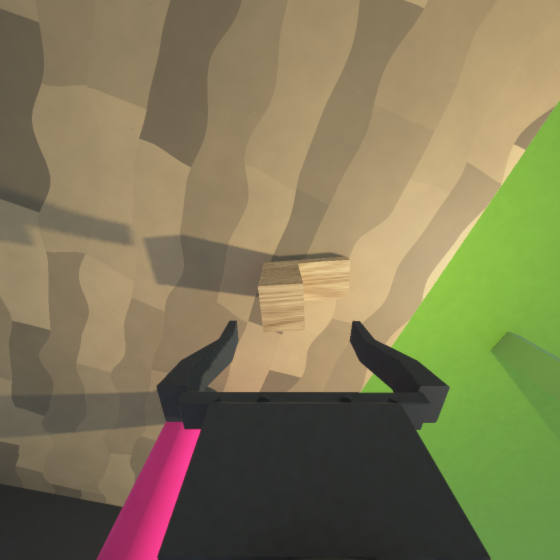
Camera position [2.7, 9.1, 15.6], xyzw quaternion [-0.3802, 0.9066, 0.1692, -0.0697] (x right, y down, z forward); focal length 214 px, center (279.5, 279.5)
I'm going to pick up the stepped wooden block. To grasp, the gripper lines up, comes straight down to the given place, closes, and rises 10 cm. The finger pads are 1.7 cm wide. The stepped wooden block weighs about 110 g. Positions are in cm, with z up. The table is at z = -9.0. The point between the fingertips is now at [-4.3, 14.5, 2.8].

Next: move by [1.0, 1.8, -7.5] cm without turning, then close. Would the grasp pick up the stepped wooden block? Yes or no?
Yes

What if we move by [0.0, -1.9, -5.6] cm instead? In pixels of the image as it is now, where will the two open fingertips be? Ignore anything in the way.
[262, 283] and [349, 283]

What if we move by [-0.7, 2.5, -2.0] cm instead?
[228, 340] and [325, 340]
